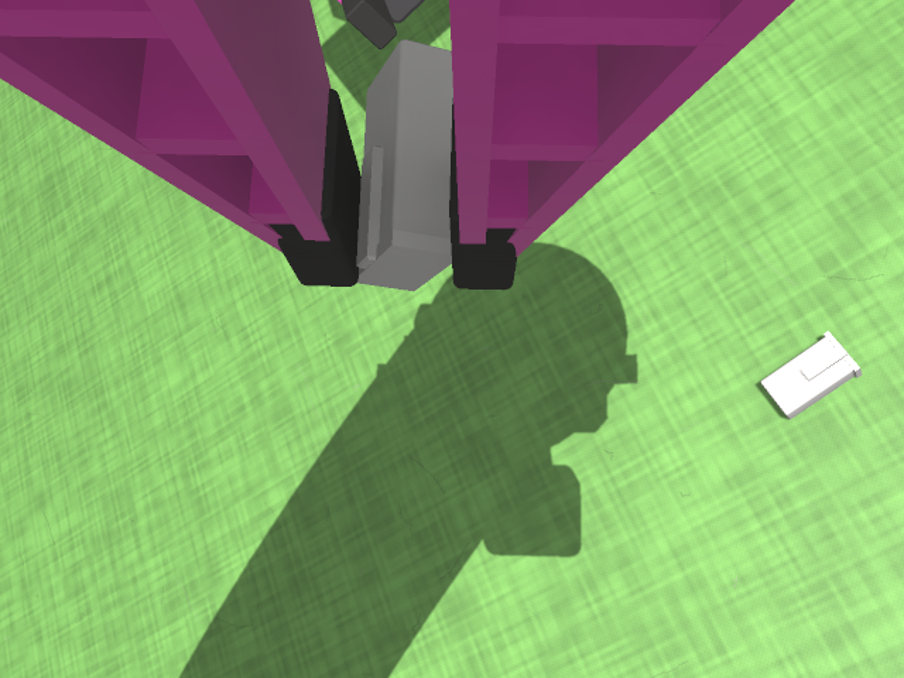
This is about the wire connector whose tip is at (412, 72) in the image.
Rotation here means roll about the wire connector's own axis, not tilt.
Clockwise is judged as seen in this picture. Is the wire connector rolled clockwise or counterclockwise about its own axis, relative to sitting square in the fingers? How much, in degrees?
24 deg clockwise
